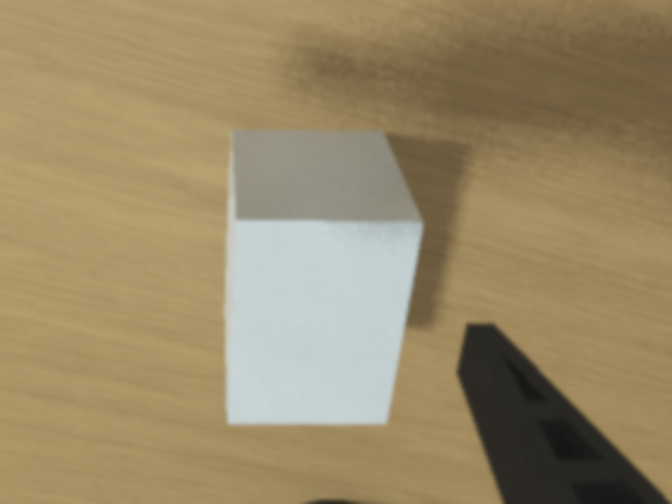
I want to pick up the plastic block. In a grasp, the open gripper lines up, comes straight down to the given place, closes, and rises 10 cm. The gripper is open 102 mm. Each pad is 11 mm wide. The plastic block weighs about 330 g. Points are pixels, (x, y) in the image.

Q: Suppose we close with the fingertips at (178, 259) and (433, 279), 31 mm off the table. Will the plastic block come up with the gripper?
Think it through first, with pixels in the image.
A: Way in: clear.
The fingers overlap it by 34 mm from their tips.
Width at the pads: 62 mm
Once gripped, the pads press on it about 5° from head-on.
Weight: about 330 g
Center of mass: (307, 273), 2 mm horizontally from the middle of where it's gripped
The pads can hold that.
Answer: Yes.
